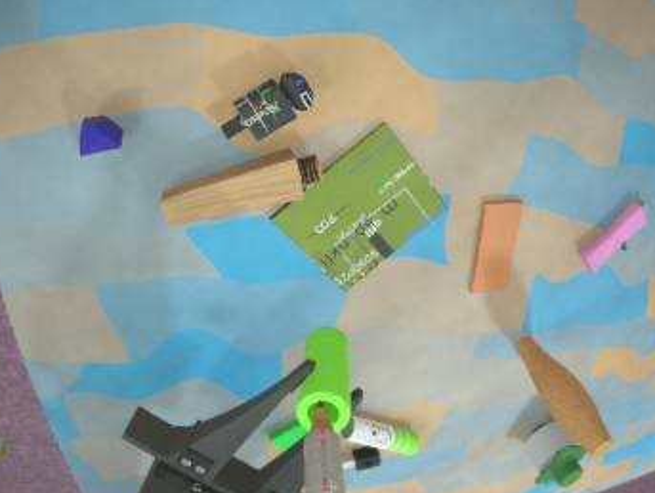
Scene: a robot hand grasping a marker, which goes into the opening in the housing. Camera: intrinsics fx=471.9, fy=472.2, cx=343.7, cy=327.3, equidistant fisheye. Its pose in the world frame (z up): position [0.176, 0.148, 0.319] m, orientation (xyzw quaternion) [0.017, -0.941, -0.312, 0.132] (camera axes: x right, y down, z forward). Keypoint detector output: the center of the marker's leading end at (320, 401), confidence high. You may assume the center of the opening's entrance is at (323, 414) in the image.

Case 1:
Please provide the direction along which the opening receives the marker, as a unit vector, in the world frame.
[-0.25, 0.15, -0.96]
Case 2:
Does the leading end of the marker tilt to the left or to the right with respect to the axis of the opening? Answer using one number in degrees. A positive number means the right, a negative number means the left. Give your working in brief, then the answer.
Leading end at (320, 401)
30 mm back along its center line: (322, 453)
If it were straight, that would be at (316, 453)
The difference has a component of 5.9 px to the right
At about 2.92 px/mm, that's 5.9 / 2.92 = 2.0 mm
Its rear end leans asin(2.0 / 30) = 4° that way, so its leading end points to the left
Answer: -4
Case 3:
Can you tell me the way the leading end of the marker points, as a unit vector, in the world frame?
[-0.19, 0.15, -0.97]
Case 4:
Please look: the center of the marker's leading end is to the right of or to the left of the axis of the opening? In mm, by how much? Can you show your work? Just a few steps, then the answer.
Leading end at (320, 401), opening at (323, 414)
Gap along the axis ≈ 1.0 mm
Pushed straight in, it lands at (320, 400)
Its miss has a component of 3.6 px to the left
Scale that way ≈ 2.51 px/mm
Offset = 3.6 / 2.51 = 1.4 mm
Answer: Left, 1.4 mm
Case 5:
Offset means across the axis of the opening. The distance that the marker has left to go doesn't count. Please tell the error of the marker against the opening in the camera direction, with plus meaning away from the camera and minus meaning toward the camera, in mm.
-6.9 mm
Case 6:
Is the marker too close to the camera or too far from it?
Too close
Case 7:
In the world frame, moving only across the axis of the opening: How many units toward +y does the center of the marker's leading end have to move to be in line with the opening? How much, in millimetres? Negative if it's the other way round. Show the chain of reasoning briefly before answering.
Move to the right ≈ 1.4 mm, along [-0.97, -0.04, 0.25]
Move further from the camera ≈ 6.9 mm, along [0.00, 0.99, 0.15]
y: 1.4 × -0.04 + 6.9 × 0.99 = 6.8 mm
Answer: 6.8
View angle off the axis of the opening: 38°
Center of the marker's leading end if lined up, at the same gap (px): (323, 415)
